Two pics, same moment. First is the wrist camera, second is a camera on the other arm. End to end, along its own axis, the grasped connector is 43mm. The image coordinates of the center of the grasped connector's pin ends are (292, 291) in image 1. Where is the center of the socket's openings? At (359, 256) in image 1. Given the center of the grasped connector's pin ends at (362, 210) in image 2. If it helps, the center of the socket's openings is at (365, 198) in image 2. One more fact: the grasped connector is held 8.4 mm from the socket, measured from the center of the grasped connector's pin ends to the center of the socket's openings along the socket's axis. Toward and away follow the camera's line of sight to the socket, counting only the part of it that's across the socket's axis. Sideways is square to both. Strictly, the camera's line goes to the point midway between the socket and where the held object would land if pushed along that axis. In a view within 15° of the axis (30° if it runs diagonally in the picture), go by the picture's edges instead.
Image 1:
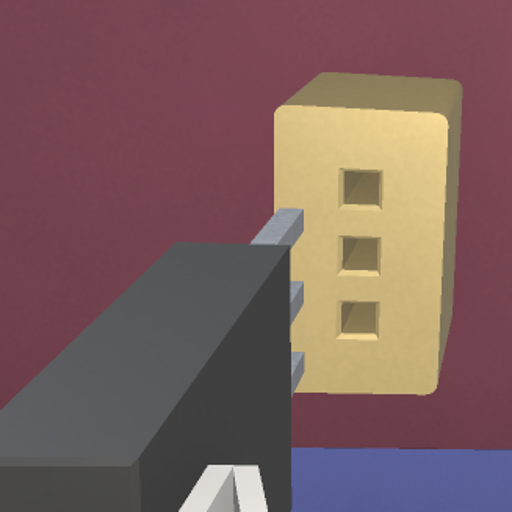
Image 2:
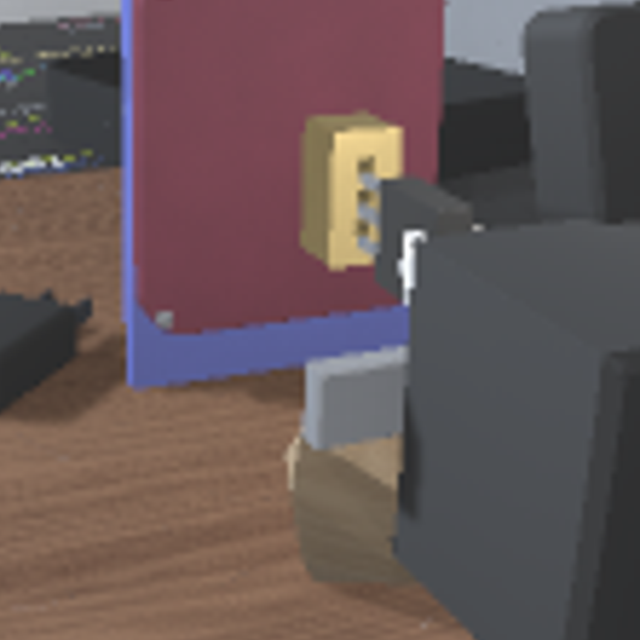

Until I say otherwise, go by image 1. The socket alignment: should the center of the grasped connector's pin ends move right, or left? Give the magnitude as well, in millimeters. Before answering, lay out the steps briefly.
Tip at (292, 291), socket at (359, 256)
Gap along the axis ≈ 8.4 mm
Pushed straight in, it lands at (314, 256)
Its miss has a component of 39.0 px left
Scale that way ≈ 8.93 px/mm
Offset = 39.0 / 8.93 = 4.4 mm
So: right, 4.4 mm
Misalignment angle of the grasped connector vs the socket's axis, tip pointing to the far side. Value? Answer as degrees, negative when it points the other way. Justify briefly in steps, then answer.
Tip at (292, 291)
30 mm back along its center line: (162, 498)
If it were straight, that would be at (162, 498)
The difference has a component of 0.0 px to the far side
At about 13.11 px/mm, that's 0.0 / 13.11 = 0.0 mm
Its rear end leans asin(0.0 / 30) = 0° that way
So: 0
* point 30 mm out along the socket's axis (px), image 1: (276, 419)
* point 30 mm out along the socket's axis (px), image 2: (425, 233)
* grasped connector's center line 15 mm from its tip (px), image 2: (392, 228)
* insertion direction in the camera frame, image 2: [-0.34, -0.33, 0.88]
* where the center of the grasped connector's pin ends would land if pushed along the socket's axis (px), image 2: (347, 201)
